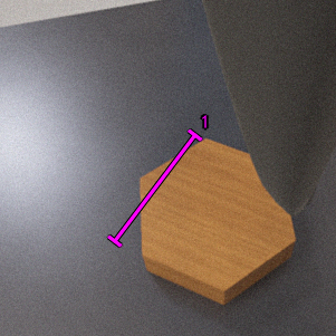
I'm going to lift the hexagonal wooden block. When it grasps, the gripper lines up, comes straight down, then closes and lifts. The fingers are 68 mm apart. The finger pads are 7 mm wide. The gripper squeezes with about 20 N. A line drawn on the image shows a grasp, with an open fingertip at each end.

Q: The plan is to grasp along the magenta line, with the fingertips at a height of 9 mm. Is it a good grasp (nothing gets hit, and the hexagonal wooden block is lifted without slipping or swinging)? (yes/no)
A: no
